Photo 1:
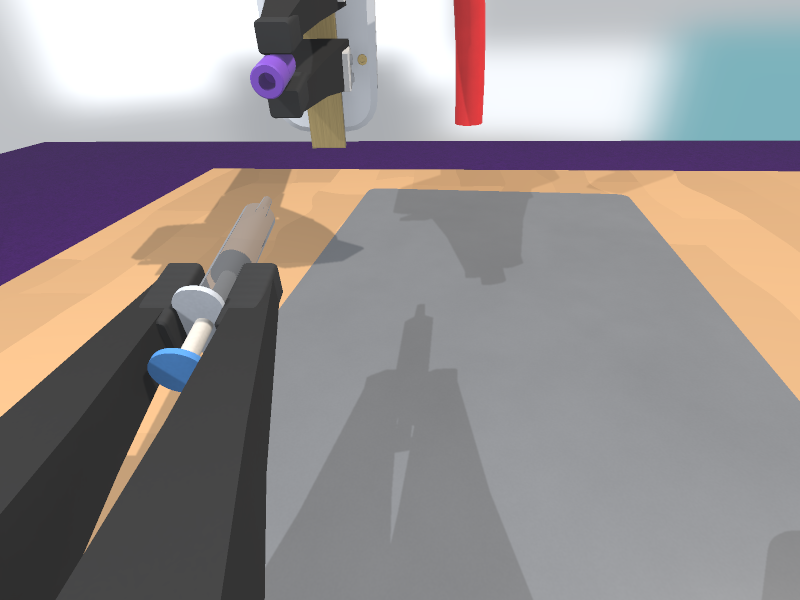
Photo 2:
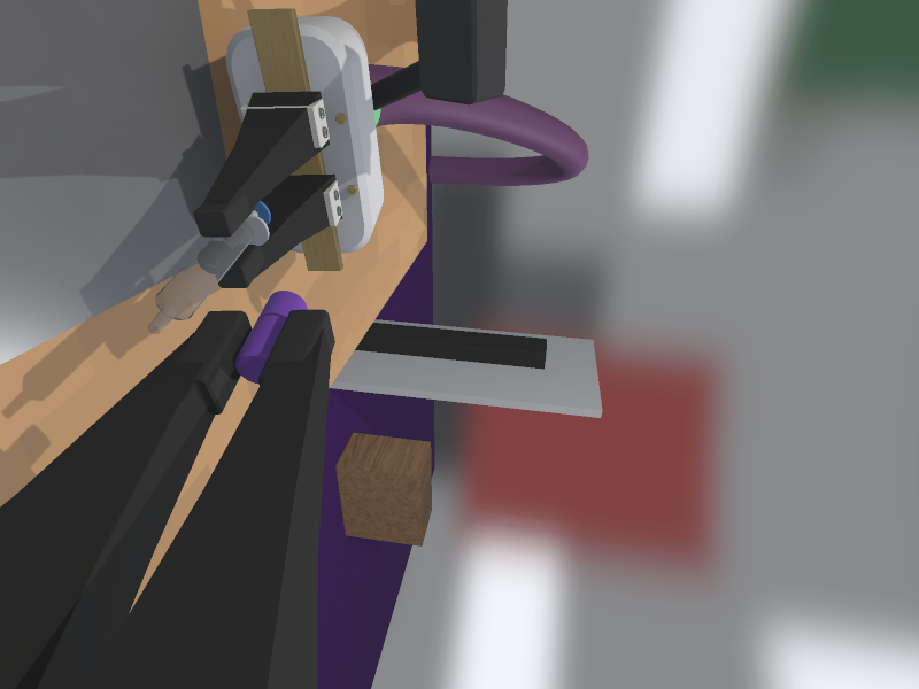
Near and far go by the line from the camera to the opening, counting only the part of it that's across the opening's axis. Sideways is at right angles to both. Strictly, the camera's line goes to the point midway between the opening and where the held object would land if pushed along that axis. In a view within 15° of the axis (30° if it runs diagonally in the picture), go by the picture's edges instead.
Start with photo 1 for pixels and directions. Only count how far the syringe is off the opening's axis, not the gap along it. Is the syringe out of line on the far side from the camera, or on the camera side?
On the far side from the camera, 33.9 mm.
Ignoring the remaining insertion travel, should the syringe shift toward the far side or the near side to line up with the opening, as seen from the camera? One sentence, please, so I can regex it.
It should shift toward the near side.
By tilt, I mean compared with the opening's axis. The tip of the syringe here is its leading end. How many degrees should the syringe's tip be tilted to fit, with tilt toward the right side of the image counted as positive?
-2°
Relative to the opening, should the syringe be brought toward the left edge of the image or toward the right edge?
It should be brought toward the left edge.
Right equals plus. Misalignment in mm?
15.8 mm
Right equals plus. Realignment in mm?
-15.8 mm
